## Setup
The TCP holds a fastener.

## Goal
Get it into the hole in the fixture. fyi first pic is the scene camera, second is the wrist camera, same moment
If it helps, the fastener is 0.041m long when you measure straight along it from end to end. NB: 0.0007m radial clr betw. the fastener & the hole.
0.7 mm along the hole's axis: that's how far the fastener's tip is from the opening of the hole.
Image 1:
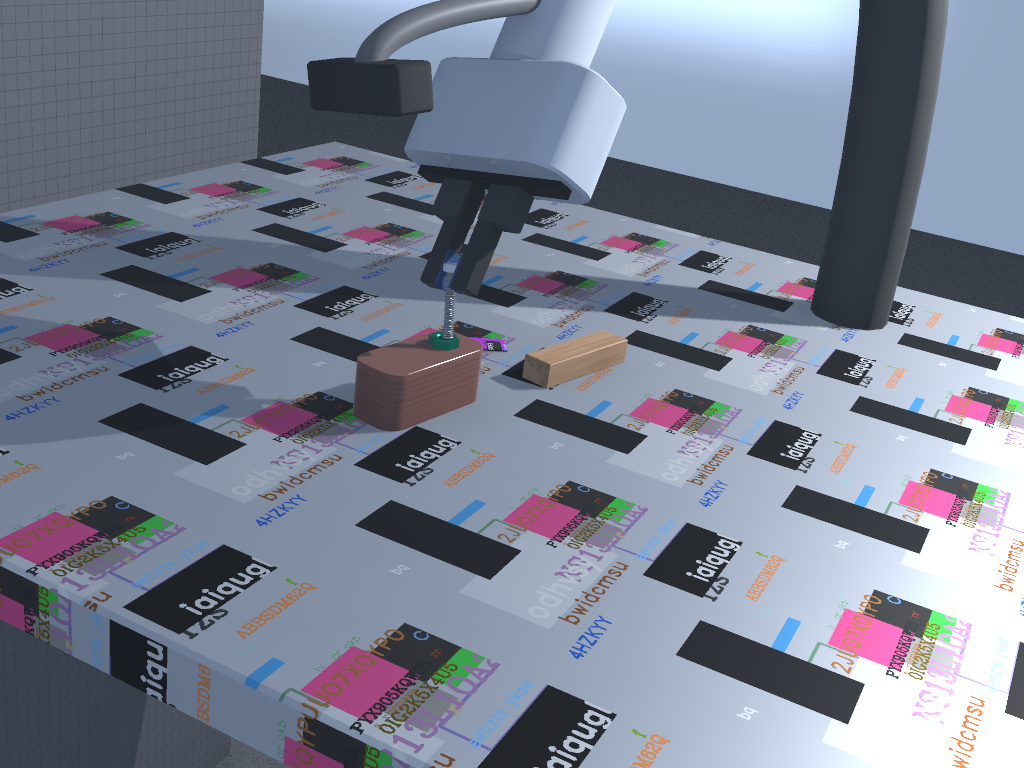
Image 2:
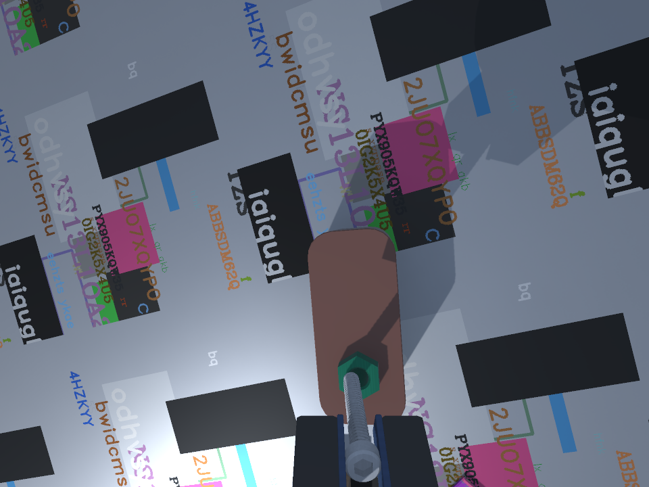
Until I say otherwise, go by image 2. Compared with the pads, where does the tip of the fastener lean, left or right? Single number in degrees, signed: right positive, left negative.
0
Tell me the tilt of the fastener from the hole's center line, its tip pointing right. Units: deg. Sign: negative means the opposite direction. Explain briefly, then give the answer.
Tip at (351, 379)
30 mm back along its center line: (359, 437)
If it were straight, that would be at (341, 427)
The difference has a component of 19.0 px right
At about 3.57 px/mm, that's 19.0 / 3.57 = 5.3 mm
Its back end leans asin(5.3 / 30) = 10° that way, so its tip points left
Answer: -10
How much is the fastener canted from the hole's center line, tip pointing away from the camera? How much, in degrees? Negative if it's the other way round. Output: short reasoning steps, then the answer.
Tip at (351, 379)
30 mm back along its center line: (359, 437)
If it were straight, that would be at (341, 427)
The difference has a component of 6.2 px away from the camera
At about 3.31 px/mm, that's 6.2 / 3.31 = 1.9 mm
Its back end leans asin(1.9 / 30) = 4° that way, so its tip points toward the camera
Answer: -4
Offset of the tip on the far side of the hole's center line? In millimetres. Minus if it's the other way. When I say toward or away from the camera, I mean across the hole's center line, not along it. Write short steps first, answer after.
Image 2: tip at (351, 379), hole at (358, 378)
Image 1: tip at (447, 337), hole at (444, 337)
Let g be the gap along the axis, d the offset away from image 2's camera, and s the offset to the right in image 2
s ≈ -2.7 mm
In image 2 it looks 0.7 mm out along the axis: 0.44 g + 0.9 d + 0.02 s = 0.7
In image 1 it looks -0.1 mm out along the axis: 0.93 g + 0.22 d + 0.29 s = -0.1
Solving: g = 0.6 mm, d = 0.5 mm
Answer: 0.5
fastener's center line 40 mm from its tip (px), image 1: (451, 264)
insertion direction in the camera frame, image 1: [-0.13, 0.91, 0.39]
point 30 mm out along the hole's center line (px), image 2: (351, 427)
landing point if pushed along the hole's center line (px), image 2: (351, 378)
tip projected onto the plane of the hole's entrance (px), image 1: (447, 338)
